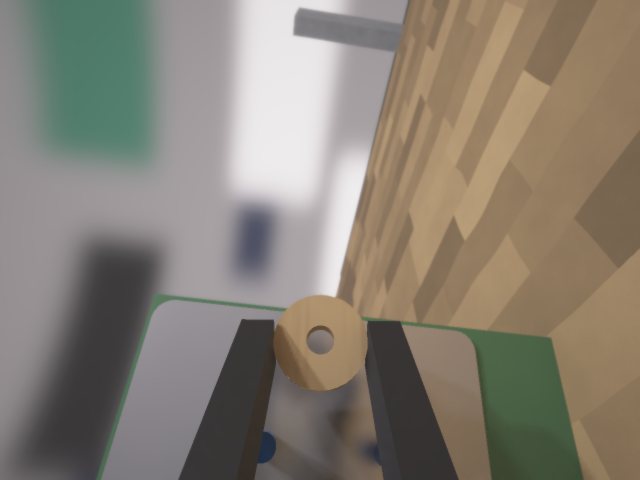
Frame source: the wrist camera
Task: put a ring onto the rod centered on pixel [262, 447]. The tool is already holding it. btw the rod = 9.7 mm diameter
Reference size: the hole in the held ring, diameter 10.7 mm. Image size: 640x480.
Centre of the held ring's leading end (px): [320, 343]
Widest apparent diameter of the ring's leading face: 92 px
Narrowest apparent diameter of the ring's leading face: 89 px
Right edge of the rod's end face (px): [276, 447]
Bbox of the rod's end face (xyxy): [247, 431, 276, 463]
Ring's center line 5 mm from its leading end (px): [320, 340]
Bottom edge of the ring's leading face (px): [320, 392]
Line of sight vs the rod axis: 3°
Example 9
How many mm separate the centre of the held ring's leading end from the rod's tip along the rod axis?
Can't tell exactly when looking along the axis: about 0 to 15 mm. A side view would settle it.
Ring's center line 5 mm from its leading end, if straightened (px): [322, 340]
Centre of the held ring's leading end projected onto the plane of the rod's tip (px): [319, 345]
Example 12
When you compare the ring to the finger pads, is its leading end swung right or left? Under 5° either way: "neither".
neither
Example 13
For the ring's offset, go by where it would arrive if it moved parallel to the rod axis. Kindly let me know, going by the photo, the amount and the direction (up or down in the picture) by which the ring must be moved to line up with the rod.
Down, 35.0 mm
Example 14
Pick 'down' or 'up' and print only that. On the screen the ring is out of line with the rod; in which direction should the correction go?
down
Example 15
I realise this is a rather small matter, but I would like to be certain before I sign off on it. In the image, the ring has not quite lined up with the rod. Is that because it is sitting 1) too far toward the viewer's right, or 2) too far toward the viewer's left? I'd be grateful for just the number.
1
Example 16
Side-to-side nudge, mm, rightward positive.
-20.1 mm
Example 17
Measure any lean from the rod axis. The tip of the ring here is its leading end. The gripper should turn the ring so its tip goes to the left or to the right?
So the tip goes to the left.
